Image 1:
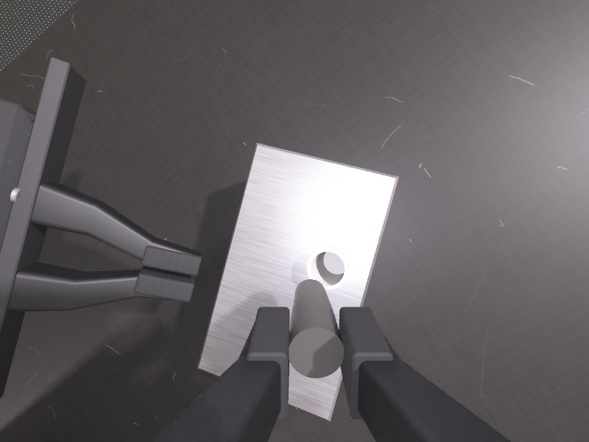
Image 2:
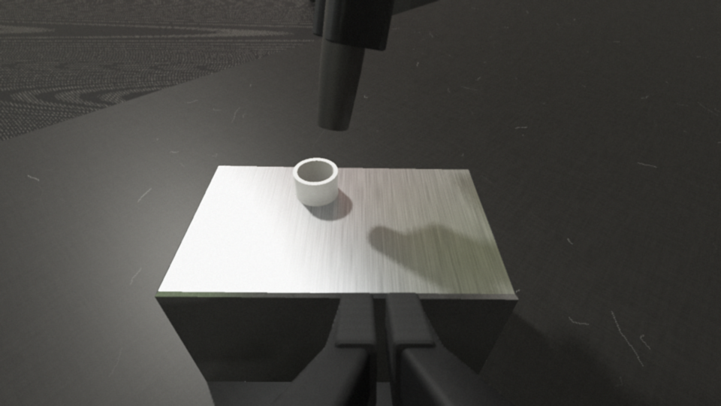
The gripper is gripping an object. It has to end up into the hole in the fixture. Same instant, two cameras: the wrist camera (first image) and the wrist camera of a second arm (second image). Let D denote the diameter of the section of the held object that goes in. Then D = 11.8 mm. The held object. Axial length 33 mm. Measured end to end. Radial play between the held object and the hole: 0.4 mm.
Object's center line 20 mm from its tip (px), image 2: [342, 56]
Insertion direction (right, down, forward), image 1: [0.22, 0.02, 0.98]
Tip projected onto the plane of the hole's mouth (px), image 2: [334, 173]
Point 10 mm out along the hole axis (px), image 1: [323, 272]
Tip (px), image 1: [310, 293]
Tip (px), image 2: [332, 126]
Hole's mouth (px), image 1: [327, 268]
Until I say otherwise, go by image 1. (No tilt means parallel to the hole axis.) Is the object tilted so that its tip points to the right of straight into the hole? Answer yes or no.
no
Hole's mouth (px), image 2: [315, 170]
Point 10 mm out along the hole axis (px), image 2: [313, 145]
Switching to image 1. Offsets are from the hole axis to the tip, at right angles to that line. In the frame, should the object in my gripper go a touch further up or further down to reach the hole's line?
up
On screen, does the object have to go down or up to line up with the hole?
Up
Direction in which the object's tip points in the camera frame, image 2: [-0.17, 0.89, 0.43]
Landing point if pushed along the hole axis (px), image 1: [319, 284]
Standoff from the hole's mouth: 17.9 mm
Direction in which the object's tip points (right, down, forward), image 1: [0.00, -0.20, 0.98]
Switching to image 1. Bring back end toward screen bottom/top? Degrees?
Toward screen top, 12°
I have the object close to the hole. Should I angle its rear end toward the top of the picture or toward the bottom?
Top
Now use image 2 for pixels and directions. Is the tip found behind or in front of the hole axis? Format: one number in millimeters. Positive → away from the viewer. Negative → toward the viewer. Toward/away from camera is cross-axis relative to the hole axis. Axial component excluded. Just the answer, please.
-2.0
